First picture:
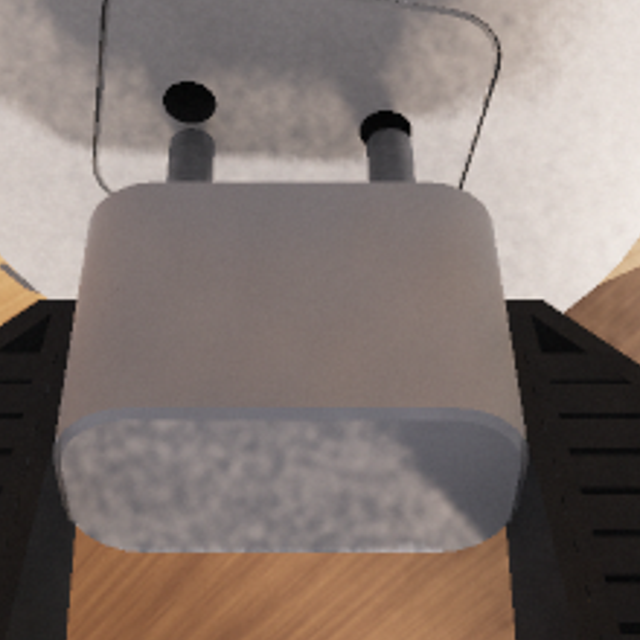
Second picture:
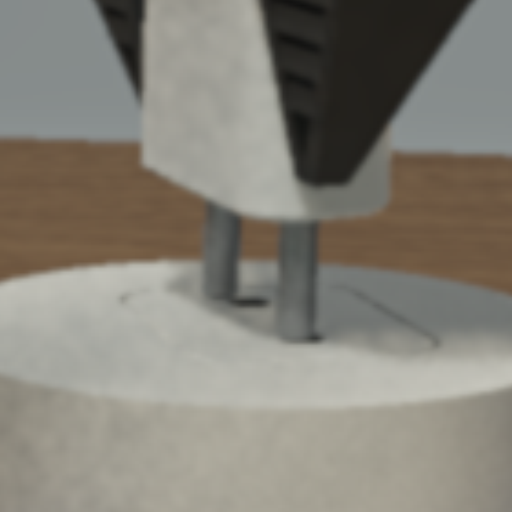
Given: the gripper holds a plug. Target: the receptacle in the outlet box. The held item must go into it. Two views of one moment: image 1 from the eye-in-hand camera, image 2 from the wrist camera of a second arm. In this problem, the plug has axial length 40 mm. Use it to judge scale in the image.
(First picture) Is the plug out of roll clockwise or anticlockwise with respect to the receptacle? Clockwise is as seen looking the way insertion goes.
Anticlockwise
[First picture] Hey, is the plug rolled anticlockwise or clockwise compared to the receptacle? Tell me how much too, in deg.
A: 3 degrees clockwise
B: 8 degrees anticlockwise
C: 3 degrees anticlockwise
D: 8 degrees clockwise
B
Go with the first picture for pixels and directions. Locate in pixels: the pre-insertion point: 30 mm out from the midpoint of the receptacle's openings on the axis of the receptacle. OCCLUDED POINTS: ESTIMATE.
(269, 351)
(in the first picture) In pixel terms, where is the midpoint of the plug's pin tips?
(290, 142)
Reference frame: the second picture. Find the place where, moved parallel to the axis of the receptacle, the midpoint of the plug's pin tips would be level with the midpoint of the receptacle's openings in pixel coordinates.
(256, 322)
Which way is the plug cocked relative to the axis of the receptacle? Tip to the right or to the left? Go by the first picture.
Left
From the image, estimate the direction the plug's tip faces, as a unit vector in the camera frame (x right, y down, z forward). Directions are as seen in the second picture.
[-0.04, 0.99, 0.16]
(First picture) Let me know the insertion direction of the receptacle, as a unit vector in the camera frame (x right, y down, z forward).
[0.05, -0.68, 0.73]
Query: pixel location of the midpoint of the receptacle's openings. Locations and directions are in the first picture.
(288, 117)
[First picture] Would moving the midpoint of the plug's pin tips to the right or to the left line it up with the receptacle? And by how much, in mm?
0 mm
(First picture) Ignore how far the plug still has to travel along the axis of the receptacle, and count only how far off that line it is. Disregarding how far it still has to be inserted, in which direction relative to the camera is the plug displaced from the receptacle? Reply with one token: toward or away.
away
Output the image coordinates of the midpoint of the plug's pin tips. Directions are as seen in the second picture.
(256, 316)
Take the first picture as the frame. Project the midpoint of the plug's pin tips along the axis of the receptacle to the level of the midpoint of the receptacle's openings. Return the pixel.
(291, 137)
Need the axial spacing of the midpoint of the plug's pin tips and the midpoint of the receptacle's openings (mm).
1 mm
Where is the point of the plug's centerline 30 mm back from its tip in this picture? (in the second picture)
(265, 56)
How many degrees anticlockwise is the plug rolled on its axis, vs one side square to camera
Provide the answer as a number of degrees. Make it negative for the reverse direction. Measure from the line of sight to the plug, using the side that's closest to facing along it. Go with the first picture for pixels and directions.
0
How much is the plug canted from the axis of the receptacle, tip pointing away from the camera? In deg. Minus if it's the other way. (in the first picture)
-1
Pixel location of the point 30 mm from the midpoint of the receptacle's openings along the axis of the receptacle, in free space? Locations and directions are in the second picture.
(282, 60)
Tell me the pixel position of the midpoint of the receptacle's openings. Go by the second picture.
(274, 320)
